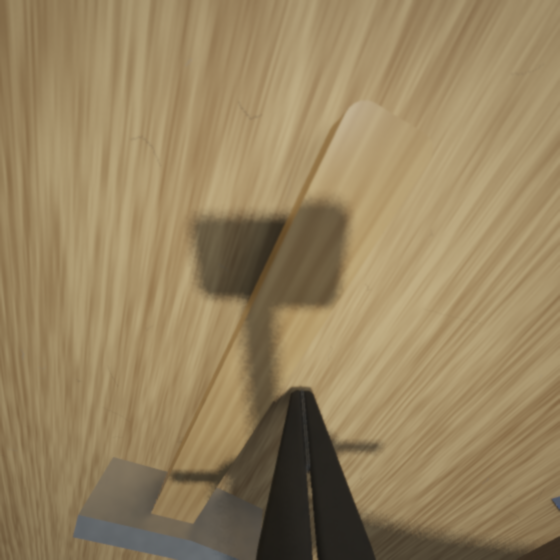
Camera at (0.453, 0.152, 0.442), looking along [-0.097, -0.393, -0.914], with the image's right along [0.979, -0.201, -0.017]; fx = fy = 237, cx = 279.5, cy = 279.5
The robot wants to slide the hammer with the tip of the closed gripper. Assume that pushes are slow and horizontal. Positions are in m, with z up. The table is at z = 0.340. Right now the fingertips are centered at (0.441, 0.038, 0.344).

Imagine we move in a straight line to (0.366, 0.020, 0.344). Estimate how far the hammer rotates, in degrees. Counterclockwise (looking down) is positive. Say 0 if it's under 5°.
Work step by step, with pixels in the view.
The push goes from (301, 393) to (187, 429).
In the view, it goes mostly left.
The center of mass is at (172, 501). Projected to the push's height, it's at (179, 481).
The push's line passes above the center of mass.
Pushing left, above the center of mass, turns it counterclockwise.
Answer: 27

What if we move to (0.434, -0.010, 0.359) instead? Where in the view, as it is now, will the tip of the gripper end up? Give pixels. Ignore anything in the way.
(304, 473)

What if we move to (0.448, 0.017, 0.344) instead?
(318, 416)

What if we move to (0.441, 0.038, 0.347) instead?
(302, 397)
